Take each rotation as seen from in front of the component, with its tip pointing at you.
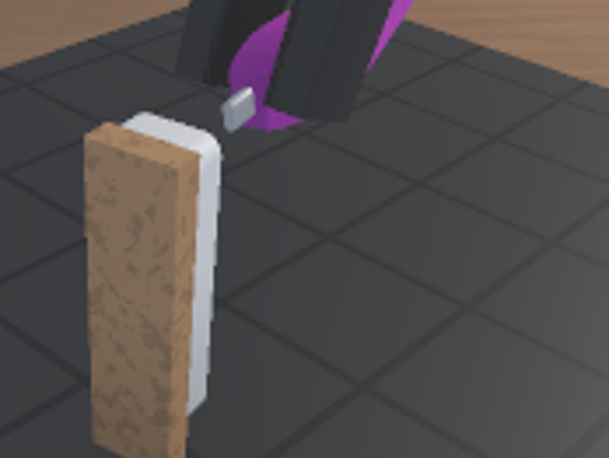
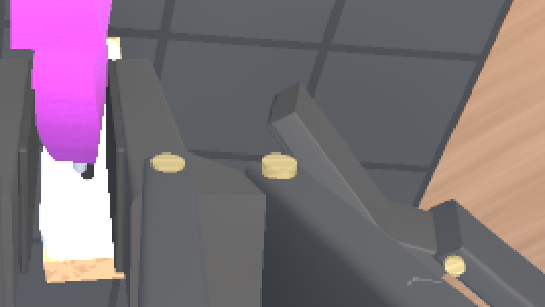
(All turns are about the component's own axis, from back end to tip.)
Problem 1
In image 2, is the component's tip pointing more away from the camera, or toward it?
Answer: Away
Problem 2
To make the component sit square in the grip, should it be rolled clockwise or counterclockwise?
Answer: Clockwise
